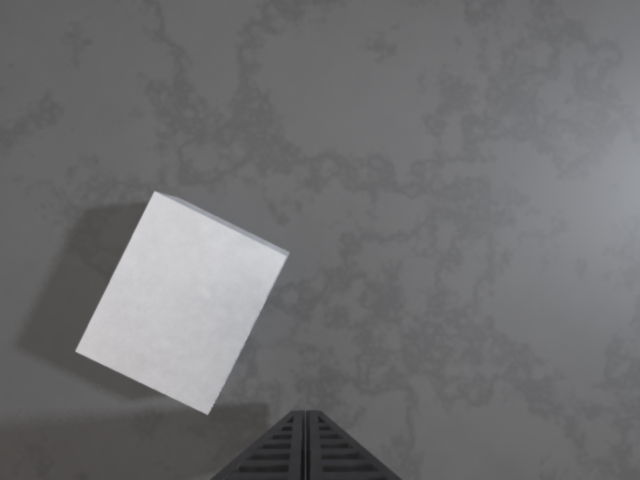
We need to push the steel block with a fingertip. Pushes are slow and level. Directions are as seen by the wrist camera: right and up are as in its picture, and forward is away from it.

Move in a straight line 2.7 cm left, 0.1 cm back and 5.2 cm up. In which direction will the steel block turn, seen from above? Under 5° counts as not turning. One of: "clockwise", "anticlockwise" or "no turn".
anticlockwise

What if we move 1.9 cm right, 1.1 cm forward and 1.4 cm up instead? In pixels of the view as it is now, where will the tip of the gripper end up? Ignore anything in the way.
(361, 384)

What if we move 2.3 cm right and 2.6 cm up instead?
(375, 359)

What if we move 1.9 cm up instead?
(305, 378)
